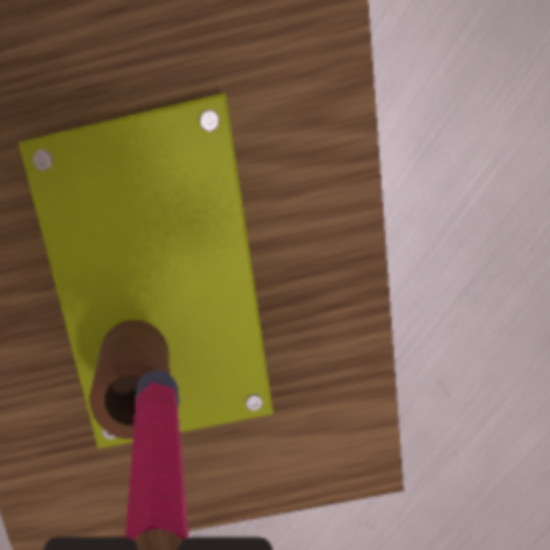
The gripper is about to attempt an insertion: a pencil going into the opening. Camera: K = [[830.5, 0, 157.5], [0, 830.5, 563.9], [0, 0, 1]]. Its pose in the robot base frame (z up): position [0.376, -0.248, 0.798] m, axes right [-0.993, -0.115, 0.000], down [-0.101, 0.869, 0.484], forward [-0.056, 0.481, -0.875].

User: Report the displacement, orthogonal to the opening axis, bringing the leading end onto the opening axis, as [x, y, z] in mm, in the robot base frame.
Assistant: [6.5, 4.7, 0.0]
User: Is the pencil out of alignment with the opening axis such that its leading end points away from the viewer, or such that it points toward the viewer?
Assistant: away
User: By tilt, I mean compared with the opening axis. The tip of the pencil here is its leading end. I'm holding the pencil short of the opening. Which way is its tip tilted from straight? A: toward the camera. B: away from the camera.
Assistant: B
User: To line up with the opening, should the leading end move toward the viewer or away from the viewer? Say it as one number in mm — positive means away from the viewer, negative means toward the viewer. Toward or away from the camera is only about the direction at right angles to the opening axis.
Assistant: +4.3
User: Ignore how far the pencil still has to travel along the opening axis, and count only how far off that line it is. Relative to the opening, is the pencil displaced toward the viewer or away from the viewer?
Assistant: Toward the viewer
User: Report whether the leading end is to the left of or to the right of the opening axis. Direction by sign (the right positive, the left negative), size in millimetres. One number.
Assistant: +6.8
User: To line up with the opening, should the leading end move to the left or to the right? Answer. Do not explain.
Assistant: left
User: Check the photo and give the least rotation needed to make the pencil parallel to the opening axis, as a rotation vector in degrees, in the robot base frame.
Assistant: [-2, 0, 0]
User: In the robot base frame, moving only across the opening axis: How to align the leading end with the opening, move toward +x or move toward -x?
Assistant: +x
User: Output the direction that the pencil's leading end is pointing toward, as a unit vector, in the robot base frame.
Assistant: [0.00, 0.04, -1.00]
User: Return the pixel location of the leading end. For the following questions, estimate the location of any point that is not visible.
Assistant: (157, 390)
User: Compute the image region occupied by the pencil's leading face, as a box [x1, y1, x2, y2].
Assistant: [140, 373, 174, 406]
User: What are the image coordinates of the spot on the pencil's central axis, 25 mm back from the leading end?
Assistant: (157, 419)
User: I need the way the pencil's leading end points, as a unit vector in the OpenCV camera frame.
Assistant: [0.00, -0.45, 0.89]
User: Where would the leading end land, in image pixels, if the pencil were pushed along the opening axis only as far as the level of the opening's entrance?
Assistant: (157, 386)
